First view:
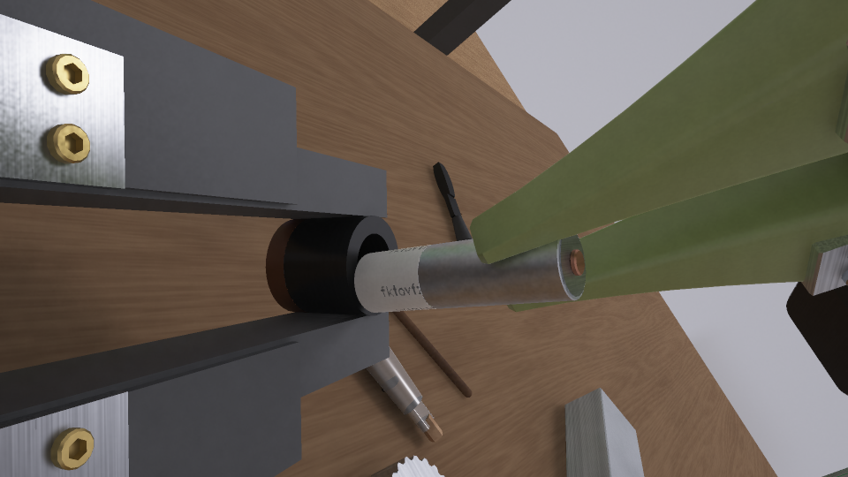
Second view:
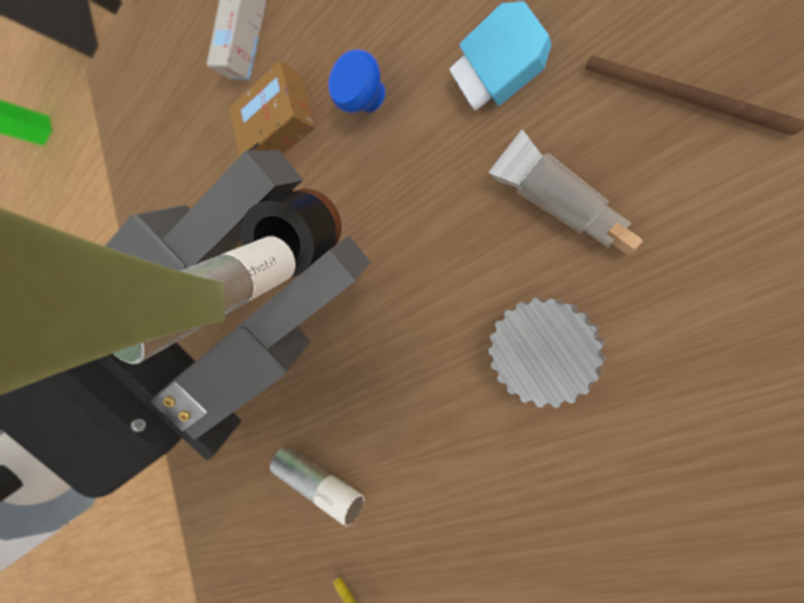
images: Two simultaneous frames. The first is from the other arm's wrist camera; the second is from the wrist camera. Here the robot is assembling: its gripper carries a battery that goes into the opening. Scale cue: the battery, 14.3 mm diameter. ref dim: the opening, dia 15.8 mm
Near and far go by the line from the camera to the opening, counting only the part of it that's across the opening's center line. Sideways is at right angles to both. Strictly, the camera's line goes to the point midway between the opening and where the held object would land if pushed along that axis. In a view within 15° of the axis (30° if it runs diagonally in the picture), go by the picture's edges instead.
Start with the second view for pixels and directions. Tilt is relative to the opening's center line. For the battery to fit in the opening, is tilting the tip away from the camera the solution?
Yes
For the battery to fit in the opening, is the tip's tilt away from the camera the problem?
No
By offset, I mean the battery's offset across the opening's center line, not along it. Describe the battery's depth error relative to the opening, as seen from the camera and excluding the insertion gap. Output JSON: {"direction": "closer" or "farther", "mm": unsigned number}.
{"direction": "farther", "mm": 3}
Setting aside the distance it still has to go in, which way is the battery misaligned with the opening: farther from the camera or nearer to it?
Farther
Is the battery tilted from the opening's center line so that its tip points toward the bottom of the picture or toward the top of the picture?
down
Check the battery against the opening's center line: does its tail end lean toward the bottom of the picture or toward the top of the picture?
up
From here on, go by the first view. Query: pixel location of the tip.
(373, 282)
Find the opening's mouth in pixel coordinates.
(374, 265)
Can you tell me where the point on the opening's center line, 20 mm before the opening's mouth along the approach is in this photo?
(448, 265)
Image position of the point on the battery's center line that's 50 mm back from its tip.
(573, 262)
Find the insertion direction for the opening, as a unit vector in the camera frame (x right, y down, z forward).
[-0.89, 0.02, 0.45]
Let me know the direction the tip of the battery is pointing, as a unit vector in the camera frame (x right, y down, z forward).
[-0.82, 0.12, 0.57]
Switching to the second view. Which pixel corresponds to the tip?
(276, 258)
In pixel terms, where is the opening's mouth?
(276, 241)
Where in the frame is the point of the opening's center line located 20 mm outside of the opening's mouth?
(238, 262)
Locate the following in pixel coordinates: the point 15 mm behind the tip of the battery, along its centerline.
(241, 275)
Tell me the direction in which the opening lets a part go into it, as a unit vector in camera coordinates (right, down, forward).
[0.22, -0.42, 0.88]
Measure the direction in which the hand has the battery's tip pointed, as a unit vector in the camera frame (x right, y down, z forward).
[0.38, -0.40, 0.83]
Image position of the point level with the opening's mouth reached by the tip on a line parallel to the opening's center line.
(279, 257)
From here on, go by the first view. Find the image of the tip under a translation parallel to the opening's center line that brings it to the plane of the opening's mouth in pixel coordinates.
(368, 282)
